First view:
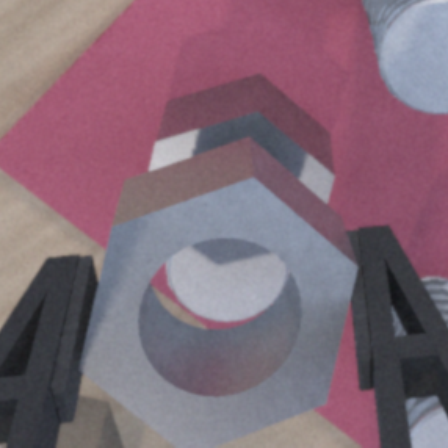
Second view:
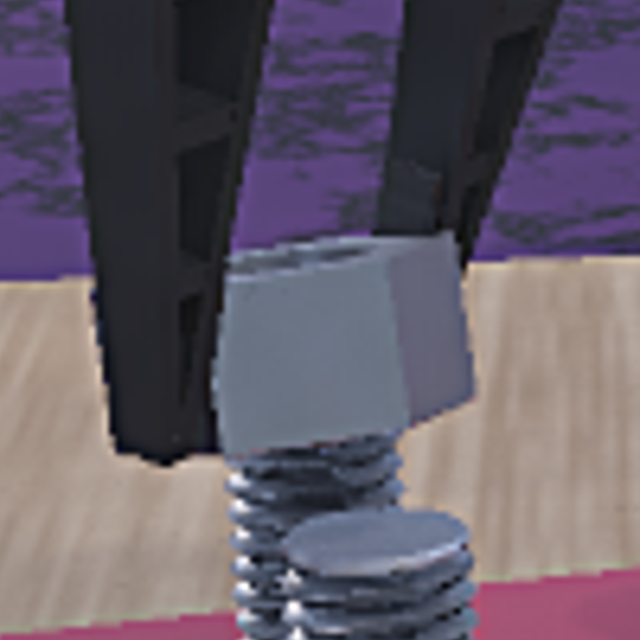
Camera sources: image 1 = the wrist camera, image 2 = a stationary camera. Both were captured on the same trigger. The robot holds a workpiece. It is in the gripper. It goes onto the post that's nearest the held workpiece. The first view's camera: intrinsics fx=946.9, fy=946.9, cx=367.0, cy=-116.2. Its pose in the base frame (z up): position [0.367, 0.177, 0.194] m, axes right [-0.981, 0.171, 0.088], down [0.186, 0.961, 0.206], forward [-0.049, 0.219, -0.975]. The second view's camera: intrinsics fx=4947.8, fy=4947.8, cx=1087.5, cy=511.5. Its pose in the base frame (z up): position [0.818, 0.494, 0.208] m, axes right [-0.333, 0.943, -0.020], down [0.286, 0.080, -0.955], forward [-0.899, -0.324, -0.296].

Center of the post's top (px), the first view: [228, 270]
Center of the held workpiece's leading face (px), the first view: [220, 259]
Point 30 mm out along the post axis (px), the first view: [215, 412]
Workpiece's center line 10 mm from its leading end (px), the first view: [221, 291]
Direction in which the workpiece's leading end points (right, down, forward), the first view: [-0.16, -0.05, 0.99]
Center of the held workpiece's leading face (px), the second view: [298, 427]
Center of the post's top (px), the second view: [375, 533]
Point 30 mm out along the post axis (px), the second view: [356, 245]
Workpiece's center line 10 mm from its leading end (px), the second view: [283, 330]
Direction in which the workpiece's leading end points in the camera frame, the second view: [0.12, 0.98, 0.16]
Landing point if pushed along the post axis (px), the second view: [305, 523]
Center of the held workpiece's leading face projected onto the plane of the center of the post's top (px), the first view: [225, 221]

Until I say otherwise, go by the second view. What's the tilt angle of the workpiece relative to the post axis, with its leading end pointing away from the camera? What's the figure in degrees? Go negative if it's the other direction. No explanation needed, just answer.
-8.8

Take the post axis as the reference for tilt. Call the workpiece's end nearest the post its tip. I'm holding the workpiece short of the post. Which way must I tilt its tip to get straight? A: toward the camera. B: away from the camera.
B

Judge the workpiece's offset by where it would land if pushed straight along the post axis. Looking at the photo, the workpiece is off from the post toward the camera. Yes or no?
No

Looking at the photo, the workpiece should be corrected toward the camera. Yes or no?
Yes

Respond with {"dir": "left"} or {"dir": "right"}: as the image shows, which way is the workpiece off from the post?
{"dir": "left"}

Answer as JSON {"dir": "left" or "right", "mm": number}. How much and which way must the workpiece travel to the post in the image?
{"dir": "right", "mm": 6.9}

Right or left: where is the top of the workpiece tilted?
left

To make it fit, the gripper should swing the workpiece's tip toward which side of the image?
Left
